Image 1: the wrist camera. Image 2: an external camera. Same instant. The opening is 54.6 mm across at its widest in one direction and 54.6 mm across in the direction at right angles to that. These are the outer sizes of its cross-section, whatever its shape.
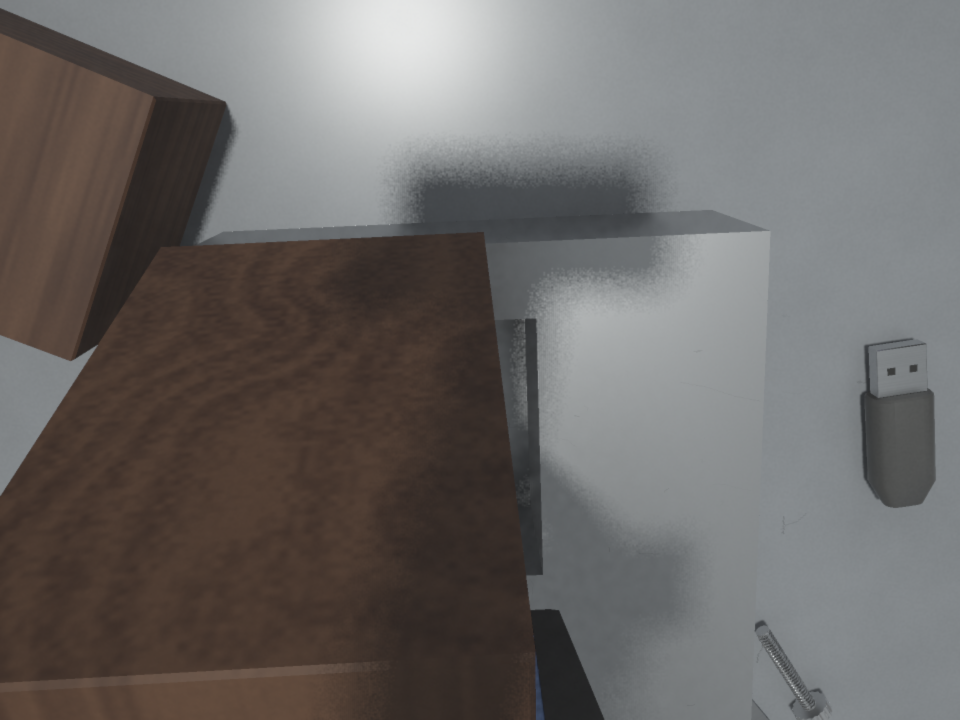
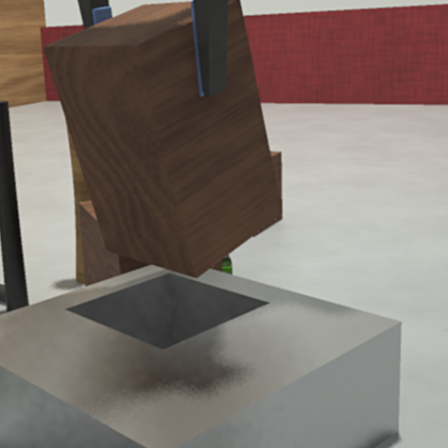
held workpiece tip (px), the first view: (340, 375)
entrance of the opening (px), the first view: (403, 458)
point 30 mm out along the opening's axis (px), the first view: (393, 522)
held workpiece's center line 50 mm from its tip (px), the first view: (305, 585)
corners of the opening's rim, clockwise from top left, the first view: (252, 331), (536, 318), (543, 574), (280, 587)
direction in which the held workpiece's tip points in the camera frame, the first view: [-0.04, -0.50, 0.86]
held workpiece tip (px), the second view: (193, 233)
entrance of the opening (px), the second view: (166, 306)
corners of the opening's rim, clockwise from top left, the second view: (64, 309), (169, 272), (270, 302), (162, 349)
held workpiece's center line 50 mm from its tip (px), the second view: (163, 116)
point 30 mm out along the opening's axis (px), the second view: (162, 229)
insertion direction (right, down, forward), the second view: [0.05, 0.97, 0.23]
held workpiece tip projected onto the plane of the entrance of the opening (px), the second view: (195, 284)
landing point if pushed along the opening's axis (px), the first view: (354, 345)
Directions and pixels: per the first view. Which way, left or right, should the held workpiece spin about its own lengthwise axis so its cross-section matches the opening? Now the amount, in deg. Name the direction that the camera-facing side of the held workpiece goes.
0°
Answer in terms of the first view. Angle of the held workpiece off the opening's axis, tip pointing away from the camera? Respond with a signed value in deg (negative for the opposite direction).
-15
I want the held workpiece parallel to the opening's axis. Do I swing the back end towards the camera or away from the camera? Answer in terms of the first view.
towards
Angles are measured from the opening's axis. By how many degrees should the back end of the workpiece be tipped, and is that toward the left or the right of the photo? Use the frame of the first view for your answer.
5°, toward the left.
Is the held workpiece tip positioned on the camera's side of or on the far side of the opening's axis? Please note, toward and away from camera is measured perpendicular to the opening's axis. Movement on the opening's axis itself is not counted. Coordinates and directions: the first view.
camera's side
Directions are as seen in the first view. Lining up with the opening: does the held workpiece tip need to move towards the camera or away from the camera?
away
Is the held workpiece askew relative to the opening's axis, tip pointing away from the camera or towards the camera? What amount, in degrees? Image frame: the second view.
away, 11°
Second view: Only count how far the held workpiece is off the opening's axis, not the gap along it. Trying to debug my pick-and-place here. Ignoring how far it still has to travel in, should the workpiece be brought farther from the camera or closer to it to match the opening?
Closer
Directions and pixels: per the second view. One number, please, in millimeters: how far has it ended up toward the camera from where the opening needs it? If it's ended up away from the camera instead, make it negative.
-22.0 mm
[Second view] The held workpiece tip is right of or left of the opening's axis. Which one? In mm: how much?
right, 11.7 mm
